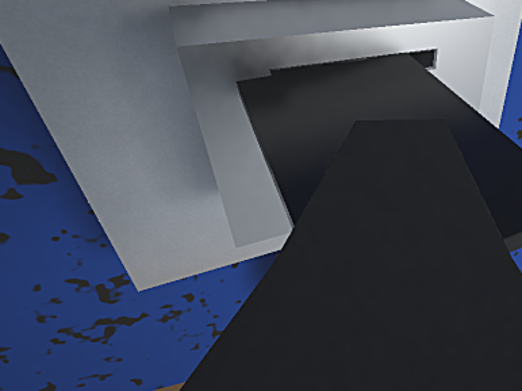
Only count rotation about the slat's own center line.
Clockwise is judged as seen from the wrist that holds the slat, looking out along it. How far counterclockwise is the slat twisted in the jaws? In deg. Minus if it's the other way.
-2
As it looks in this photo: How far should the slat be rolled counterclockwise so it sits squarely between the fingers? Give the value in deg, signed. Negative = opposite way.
2
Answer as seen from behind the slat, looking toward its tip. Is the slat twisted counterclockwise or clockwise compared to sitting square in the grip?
Clockwise
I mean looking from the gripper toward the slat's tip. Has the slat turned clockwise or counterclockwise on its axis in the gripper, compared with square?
Clockwise
